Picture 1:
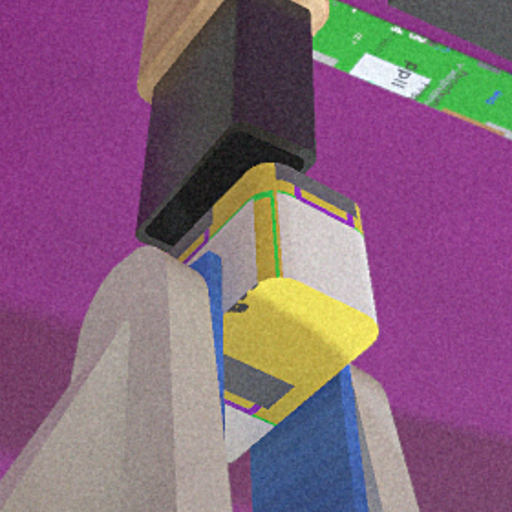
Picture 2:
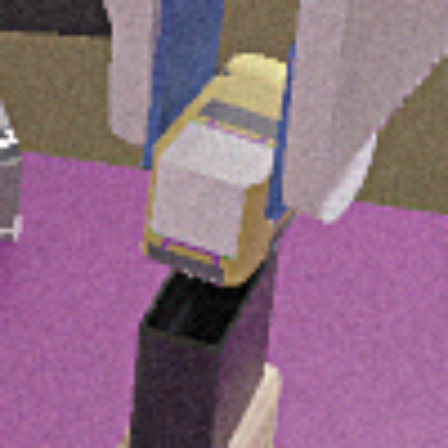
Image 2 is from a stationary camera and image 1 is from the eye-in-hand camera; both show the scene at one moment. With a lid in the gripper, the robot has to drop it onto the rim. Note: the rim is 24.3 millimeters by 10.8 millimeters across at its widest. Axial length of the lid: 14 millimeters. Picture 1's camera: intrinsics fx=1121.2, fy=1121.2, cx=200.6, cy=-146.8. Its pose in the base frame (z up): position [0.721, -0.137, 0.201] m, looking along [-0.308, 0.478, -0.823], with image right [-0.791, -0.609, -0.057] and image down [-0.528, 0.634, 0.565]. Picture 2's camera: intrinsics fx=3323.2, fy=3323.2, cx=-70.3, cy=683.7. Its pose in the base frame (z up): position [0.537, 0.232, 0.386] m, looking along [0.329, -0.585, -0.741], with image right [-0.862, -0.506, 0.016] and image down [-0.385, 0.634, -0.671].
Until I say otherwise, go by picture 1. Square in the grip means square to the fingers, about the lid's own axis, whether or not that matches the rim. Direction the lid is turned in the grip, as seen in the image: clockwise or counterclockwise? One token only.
counterclockwise

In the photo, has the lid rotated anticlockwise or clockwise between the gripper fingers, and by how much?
It has rotated 6° anticlockwise between the fingers.

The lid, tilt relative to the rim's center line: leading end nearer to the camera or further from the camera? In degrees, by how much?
Further, 5 degrees

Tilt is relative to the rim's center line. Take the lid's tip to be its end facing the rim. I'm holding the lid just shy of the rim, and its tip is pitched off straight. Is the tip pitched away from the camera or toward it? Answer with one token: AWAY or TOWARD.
AWAY

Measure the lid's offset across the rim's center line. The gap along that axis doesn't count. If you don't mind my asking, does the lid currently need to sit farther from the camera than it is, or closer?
farther

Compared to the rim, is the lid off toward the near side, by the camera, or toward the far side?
Toward the near side, 1.6 mm.

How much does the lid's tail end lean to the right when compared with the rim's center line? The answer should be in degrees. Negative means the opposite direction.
3

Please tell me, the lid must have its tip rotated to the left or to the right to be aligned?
To the right.

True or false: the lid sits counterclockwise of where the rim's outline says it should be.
False.

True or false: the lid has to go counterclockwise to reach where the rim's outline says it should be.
True.
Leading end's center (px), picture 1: [239, 257]
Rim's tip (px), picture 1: [222, 198]
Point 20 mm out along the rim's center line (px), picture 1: [214, 365]
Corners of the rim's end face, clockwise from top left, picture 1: [236, 117], [322, 155], [209, 269], [130, 237]
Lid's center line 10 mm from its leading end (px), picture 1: [242, 339]
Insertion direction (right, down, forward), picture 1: [0.06, -0.57, 0.82]
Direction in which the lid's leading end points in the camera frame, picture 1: [0.00, -0.49, 0.87]
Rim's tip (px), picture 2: [210, 282]
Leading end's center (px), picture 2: [231, 218]
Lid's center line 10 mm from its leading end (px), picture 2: [241, 148]
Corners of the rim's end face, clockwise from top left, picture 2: [202, 212], [284, 235], [219, 356], [134, 331]
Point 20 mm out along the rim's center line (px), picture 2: [223, 153]
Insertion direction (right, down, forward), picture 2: [-0.02, 0.67, 0.74]
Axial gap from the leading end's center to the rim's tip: 8.7 mm
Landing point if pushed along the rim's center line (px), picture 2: [225, 273]
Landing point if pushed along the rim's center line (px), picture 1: [241, 190]

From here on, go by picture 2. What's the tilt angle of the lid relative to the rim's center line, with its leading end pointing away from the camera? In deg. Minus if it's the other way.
-6
